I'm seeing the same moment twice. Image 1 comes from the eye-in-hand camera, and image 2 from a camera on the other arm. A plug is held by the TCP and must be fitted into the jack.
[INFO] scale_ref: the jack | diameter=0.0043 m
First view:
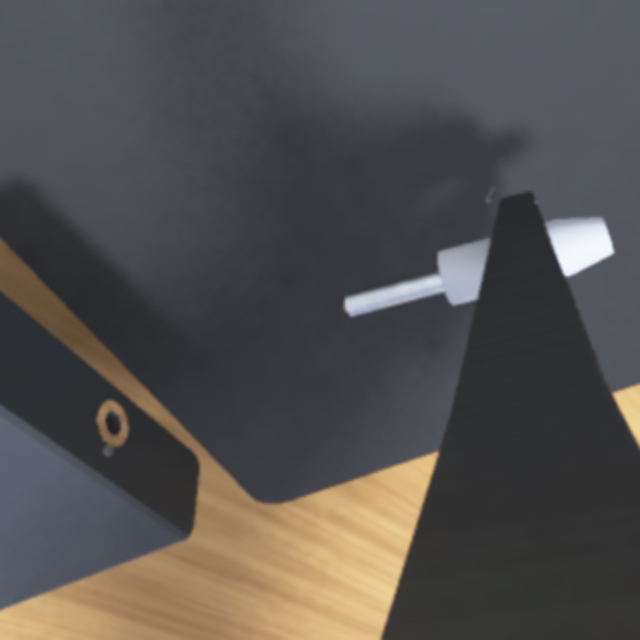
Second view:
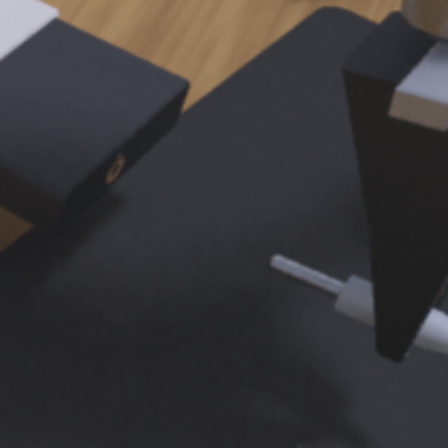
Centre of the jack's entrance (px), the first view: [113, 423]
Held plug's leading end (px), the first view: [346, 305]
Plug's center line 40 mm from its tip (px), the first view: [576, 243]
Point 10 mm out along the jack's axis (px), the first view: [166, 402]
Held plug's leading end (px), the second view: [271, 261]
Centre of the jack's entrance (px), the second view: [114, 170]
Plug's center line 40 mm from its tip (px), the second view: [441, 334]
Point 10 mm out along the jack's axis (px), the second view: [148, 188]
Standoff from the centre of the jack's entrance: 44.5 mm
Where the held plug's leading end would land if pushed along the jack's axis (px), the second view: [115, 177]
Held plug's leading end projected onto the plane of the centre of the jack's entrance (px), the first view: [110, 398]
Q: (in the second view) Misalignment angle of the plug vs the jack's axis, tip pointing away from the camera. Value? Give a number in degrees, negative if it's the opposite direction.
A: 6
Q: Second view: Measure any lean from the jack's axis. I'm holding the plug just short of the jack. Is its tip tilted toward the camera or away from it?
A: Away from the camera.
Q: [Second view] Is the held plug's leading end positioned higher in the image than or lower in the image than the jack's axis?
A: Lower
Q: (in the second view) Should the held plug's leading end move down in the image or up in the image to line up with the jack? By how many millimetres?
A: Up, 1.5 mm
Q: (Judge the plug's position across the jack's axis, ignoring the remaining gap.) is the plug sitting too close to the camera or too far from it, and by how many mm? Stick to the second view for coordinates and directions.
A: too far from the camera, 4.0 mm
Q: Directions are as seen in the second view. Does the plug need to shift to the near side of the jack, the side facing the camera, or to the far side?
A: near
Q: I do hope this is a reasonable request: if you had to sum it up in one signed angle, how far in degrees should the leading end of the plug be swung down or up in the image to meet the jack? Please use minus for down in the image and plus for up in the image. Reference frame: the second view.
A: +5°
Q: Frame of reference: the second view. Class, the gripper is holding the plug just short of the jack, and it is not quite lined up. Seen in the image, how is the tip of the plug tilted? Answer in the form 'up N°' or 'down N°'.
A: down 5°
